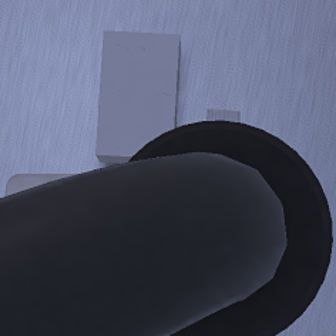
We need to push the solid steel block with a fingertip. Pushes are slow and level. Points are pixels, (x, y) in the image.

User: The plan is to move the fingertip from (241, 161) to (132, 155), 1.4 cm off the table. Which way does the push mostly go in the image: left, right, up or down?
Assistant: left

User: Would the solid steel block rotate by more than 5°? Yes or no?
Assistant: Yes
